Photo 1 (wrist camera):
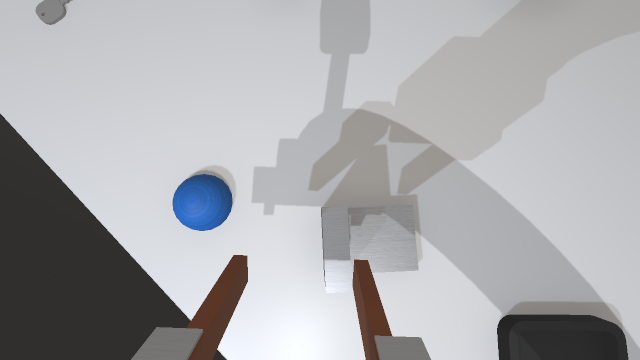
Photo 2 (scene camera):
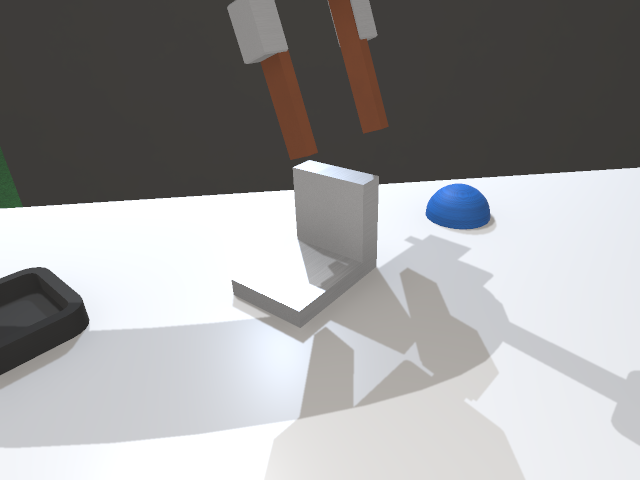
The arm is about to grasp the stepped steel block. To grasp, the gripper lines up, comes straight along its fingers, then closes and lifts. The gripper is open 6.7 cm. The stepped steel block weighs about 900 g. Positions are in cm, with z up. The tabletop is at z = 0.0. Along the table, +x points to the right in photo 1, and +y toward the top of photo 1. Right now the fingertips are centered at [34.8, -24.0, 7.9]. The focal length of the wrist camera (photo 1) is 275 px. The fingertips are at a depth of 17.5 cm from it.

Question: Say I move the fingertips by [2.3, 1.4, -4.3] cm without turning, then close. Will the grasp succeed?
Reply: Yes

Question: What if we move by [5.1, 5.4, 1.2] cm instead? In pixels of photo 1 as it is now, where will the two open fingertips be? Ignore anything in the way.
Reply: [328, 181] and [435, 186]

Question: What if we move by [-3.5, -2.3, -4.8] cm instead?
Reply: [218, 287] and [302, 290]
